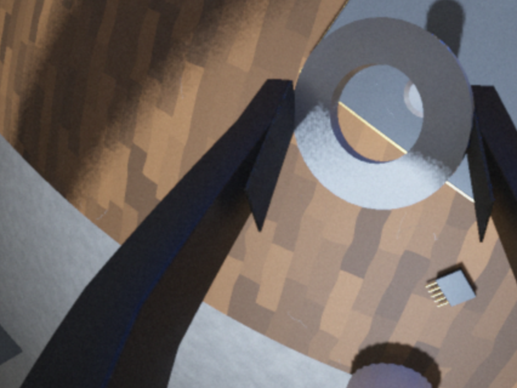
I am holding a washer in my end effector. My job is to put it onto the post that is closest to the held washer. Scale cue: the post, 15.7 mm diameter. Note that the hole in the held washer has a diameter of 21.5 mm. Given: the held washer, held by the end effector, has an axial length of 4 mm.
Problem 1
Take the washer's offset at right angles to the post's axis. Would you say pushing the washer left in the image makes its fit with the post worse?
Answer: Yes
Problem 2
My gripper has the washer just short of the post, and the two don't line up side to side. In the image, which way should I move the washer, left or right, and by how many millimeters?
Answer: Right, 6 mm
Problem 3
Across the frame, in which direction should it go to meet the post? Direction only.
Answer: right
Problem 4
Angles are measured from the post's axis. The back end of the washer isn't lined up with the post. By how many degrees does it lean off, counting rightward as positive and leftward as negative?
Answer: -10.4°
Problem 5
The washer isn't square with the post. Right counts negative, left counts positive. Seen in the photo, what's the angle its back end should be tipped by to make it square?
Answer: -10.4°
